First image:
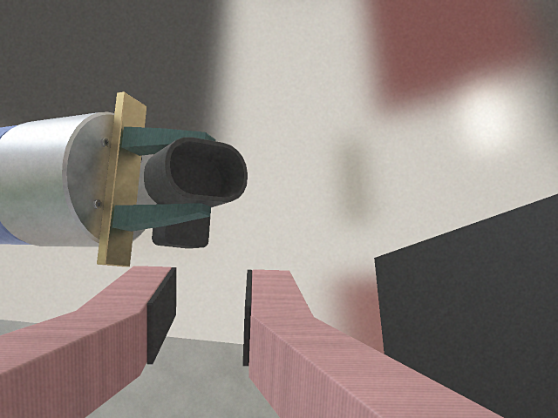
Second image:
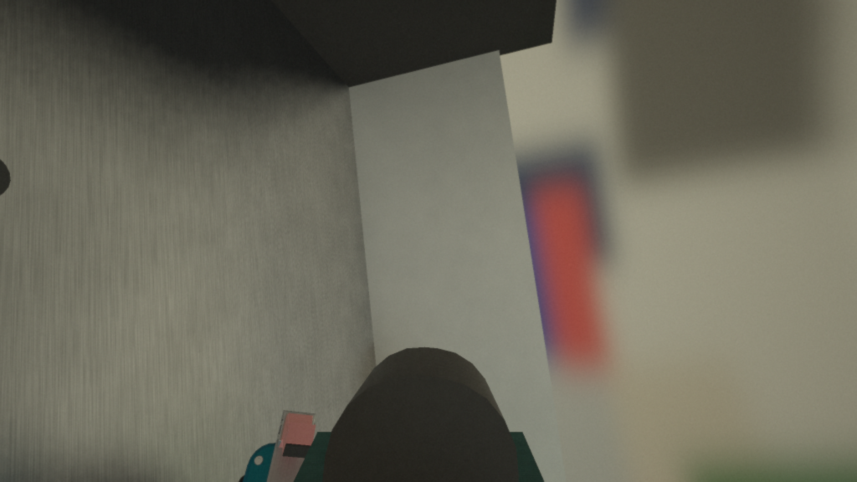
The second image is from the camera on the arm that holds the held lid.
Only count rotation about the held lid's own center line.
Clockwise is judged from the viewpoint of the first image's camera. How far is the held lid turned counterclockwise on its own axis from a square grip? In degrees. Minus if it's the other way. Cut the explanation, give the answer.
5

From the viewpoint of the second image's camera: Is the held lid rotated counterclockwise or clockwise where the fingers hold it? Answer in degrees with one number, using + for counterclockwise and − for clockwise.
-5
